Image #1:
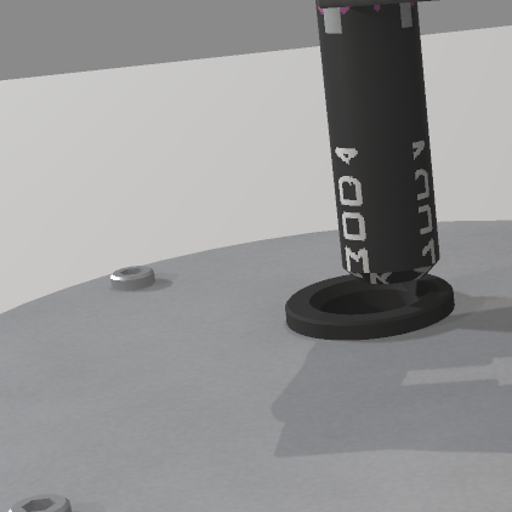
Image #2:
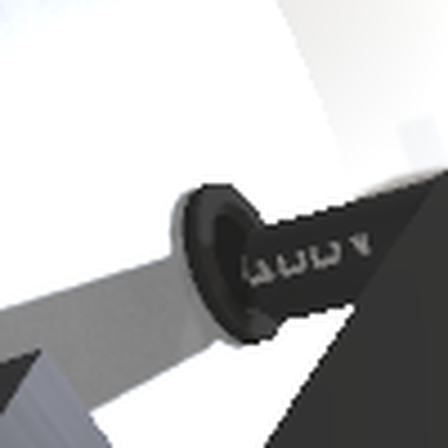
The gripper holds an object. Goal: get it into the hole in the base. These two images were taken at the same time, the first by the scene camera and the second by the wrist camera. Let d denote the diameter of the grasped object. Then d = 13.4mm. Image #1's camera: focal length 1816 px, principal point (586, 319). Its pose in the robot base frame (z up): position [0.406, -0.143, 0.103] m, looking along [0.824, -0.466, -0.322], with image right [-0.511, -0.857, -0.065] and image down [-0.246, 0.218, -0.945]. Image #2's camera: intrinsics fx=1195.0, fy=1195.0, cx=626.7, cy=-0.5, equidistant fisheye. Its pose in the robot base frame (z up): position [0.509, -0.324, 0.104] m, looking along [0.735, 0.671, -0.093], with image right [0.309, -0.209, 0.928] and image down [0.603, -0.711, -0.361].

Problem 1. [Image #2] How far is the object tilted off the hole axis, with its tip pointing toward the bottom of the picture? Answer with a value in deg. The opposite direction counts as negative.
-4.3
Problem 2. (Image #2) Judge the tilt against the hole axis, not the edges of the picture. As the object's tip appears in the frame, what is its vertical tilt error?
Tip tilted up
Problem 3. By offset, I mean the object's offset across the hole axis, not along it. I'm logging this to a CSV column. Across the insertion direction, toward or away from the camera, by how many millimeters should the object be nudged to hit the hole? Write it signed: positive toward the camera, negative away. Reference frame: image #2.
-2.3
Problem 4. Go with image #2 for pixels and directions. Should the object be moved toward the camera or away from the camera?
away from the camera
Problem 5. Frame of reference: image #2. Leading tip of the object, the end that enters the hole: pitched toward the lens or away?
Toward the lens
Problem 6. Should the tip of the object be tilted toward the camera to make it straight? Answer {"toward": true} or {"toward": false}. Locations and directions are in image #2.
{"toward": false}
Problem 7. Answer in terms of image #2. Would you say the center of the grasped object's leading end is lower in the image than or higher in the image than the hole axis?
Lower
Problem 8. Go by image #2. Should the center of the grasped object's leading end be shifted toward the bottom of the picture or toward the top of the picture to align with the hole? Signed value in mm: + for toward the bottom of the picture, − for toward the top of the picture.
-2.9
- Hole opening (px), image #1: (369, 295)
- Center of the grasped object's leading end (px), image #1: (392, 276)
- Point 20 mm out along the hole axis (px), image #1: (353, 153)
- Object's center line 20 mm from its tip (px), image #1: (379, 132)
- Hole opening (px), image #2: (245, 259)
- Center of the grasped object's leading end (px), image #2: (257, 277)
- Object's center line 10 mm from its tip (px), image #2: (323, 260)
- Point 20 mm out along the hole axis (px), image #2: (372, 214)
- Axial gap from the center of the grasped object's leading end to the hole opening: 2.0 mm
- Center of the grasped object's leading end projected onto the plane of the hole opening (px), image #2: (245, 282)
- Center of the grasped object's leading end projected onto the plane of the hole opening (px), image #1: (394, 289)
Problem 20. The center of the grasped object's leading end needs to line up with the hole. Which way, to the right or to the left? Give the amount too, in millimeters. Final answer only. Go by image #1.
3.5 mm left
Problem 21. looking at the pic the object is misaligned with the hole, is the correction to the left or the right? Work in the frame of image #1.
to the left
